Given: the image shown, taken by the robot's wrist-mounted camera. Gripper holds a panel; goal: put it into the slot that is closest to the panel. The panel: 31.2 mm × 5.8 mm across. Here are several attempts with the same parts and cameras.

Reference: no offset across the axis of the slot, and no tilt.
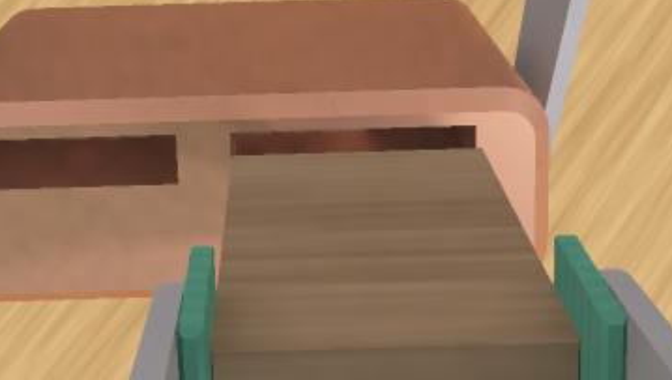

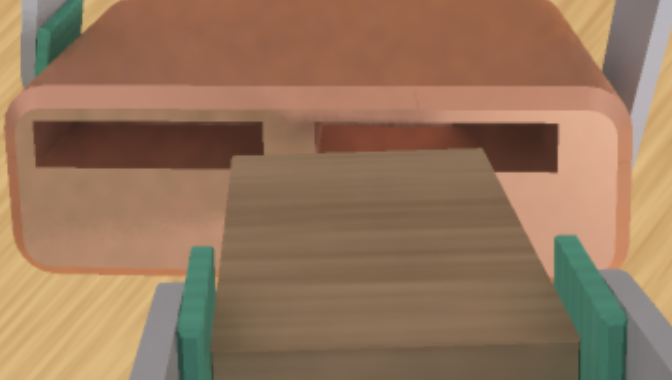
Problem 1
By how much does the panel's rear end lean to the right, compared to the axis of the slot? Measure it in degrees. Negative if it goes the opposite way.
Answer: 6
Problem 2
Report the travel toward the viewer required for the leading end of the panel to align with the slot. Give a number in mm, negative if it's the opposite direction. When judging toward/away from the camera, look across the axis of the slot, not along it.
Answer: -1
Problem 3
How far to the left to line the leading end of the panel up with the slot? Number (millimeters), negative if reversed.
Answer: -10
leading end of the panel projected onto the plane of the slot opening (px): (359, 142)

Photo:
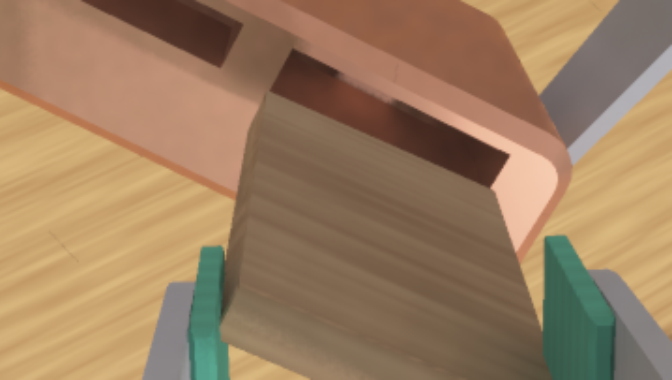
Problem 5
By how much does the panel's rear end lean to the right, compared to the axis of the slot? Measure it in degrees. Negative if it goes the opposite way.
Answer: 0
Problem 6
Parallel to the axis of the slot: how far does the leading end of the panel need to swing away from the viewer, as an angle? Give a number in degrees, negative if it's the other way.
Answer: 0
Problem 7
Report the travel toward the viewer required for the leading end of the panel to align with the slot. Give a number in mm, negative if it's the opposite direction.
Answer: 1
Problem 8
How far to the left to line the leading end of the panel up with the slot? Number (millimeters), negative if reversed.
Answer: -3
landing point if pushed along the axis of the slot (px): (368, 133)

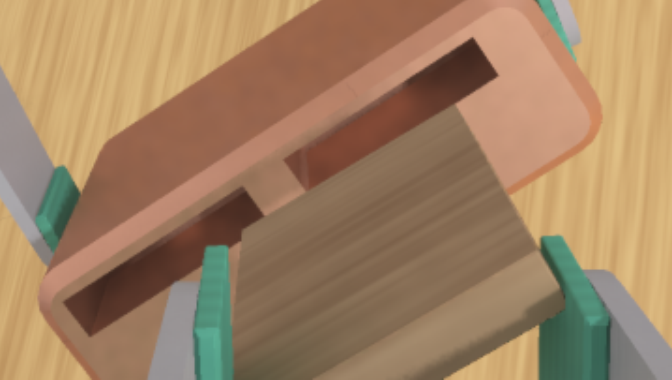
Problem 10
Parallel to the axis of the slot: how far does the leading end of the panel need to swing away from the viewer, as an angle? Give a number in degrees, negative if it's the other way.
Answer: -3
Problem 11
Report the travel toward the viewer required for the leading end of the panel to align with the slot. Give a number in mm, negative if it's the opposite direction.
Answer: 1
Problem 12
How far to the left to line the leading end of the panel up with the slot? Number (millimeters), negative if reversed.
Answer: -6
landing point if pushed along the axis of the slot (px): (349, 133)

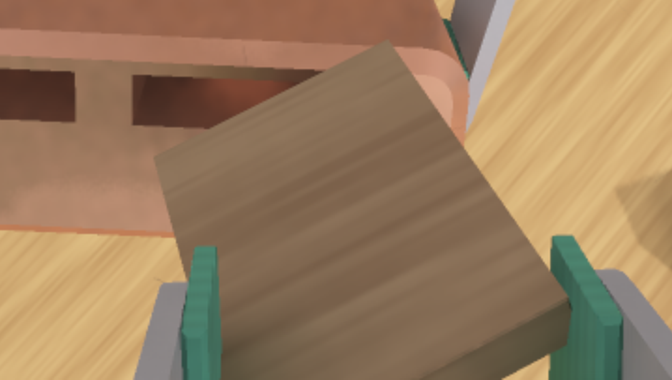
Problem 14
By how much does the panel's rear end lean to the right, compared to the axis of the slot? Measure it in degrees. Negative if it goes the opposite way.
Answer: 16
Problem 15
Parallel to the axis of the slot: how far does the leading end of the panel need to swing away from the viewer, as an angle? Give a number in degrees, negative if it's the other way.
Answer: 10
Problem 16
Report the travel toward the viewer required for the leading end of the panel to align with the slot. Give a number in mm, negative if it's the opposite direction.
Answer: -1
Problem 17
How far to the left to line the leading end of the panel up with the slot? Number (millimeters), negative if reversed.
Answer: 2
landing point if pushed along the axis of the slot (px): (279, 99)
